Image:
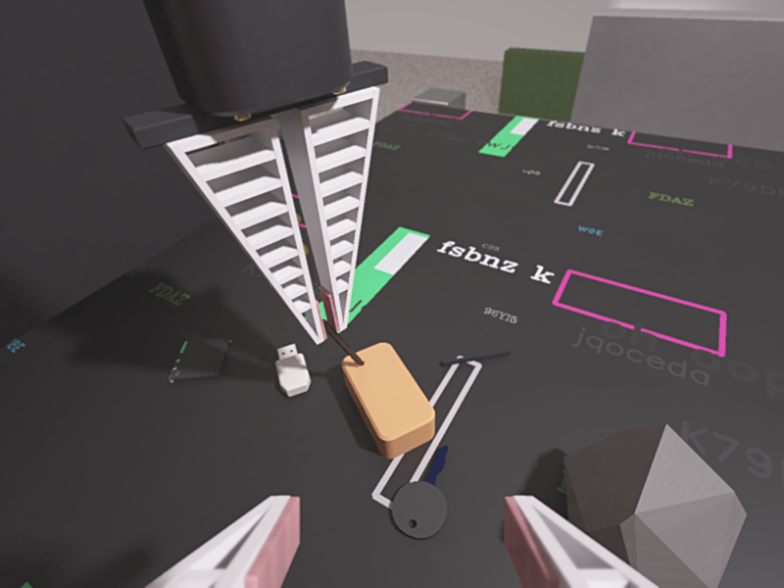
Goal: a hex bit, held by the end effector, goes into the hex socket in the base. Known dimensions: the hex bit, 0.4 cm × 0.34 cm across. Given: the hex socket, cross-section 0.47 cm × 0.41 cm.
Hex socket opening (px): (360, 363)
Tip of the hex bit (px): (360, 363)
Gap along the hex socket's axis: 2.9 mm
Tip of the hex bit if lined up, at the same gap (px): (360, 359)
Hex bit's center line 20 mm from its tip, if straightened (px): (356, 340)
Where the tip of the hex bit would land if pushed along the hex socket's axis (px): (361, 366)

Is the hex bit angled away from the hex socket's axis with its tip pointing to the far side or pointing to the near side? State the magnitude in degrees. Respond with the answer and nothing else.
Far side, 6°

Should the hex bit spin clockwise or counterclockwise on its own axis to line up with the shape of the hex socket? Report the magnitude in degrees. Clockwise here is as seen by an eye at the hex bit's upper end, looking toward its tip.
Unclear from this view: probably between 39° clockwise and 8° counterclockwise. I'd look again from closer, or from another side.

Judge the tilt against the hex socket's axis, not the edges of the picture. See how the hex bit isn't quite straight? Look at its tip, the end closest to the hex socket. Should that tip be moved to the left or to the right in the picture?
Left

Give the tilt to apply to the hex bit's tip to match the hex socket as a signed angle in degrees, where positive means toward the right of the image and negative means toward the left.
-20°

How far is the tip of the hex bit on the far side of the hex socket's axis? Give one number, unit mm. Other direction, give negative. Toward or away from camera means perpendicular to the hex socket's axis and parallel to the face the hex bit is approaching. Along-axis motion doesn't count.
-2.3

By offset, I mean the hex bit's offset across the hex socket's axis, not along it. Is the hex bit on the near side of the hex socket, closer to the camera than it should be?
Yes
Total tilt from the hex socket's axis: 21°
